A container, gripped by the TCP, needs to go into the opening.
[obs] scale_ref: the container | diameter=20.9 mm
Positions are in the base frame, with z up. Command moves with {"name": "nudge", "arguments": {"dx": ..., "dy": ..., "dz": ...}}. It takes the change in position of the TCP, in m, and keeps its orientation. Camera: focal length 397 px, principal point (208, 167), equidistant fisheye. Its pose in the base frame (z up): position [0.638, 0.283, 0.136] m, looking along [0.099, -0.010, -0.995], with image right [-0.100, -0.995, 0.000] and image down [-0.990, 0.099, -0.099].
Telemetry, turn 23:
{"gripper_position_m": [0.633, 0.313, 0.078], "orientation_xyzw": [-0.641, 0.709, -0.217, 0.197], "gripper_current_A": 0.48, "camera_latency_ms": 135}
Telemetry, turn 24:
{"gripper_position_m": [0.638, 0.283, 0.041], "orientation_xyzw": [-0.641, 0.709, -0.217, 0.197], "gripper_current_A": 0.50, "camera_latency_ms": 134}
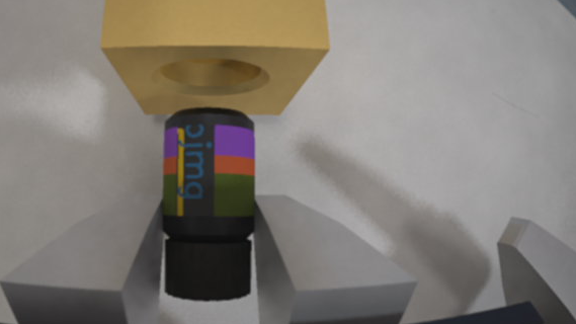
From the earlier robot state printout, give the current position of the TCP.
[0.638, 0.283, 0.041]
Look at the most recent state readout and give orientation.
[-0.641, 0.709, -0.217, 0.197]
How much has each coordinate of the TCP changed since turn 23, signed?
[0.005, -0.030, -0.037]
